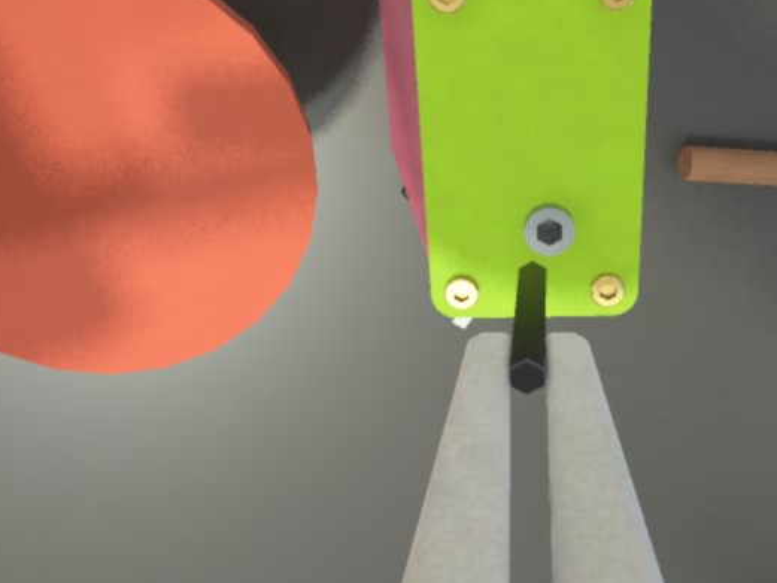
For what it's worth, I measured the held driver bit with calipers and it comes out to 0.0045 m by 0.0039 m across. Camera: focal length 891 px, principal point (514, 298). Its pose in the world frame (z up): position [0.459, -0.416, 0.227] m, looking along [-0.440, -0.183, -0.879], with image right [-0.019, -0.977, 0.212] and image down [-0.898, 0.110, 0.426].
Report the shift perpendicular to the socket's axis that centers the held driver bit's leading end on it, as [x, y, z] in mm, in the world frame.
[-3.8, -3.2, 0.7]

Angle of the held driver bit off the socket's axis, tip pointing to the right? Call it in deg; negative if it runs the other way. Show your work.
Tip at (532, 275)
30 mm back along its center line: (527, 373)
If it were straight, that would be at (537, 386)
The difference has a component of 9.4 px to the left
At about 8.99 px/mm, that's 9.4 / 8.99 = 1.0 mm
Its back end leans asin(1.0 / 30) = 2° that way, so its tip points to the right
Answer: 2

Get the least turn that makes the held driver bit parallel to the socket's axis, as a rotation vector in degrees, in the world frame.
[2, -3, 1]

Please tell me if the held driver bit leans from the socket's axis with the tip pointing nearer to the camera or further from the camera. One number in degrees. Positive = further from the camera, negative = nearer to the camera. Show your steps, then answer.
Tip at (532, 275)
30 mm back along its center line: (527, 373)
If it were straight, that would be at (537, 386)
The difference has a component of 14.1 px nearer to the camera
At about 7.72 px/mm, that's 14.1 / 7.72 = 1.8 mm
Its back end leans asin(1.8 / 30) = 3° that way, so its tip points further from the camera
Answer: 3

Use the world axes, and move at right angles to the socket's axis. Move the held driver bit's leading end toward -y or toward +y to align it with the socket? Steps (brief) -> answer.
Move to the right ≈ 3.1 mm, along [0.06, -0.98, 0.21]
Move further from the camera ≈ 4.0 mm, along [-1.00, -0.06, 0.01]
y: 3.1 × -0.98 + 4.0 × -0.06 = -3.3 mm
Answer: -y

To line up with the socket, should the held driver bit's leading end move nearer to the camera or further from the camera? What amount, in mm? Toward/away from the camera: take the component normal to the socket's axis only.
further, 4.0 mm

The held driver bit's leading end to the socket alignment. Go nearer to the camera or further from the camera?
further

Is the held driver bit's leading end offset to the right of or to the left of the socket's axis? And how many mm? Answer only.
left, 3.1 mm

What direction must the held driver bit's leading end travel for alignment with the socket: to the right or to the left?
right

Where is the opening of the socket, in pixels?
(549, 232)

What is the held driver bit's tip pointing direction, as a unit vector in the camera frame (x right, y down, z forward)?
[0.04, -0.39, 0.92]

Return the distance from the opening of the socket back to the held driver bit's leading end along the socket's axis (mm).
25.4 mm

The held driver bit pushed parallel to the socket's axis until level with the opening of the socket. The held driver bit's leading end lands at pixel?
(529, 211)
